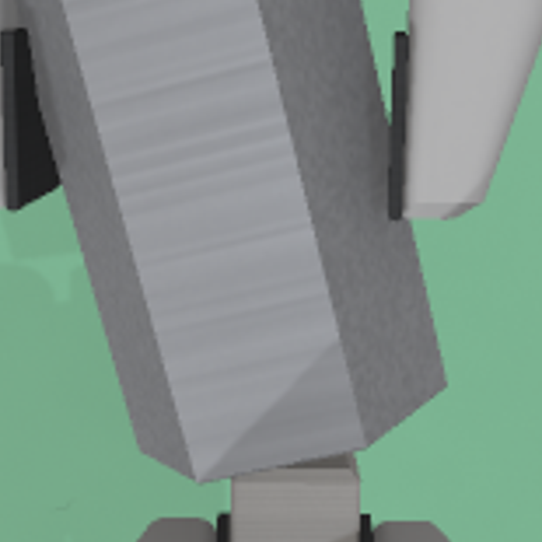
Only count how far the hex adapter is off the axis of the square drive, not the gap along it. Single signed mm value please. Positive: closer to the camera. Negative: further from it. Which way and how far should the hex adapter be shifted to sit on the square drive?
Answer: -3.8
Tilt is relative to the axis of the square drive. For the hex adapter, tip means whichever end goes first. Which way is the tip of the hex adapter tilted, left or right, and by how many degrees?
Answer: Right, 15 degrees
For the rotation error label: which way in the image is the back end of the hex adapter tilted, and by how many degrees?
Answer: Left, 15°
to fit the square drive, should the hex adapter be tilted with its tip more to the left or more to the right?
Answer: left
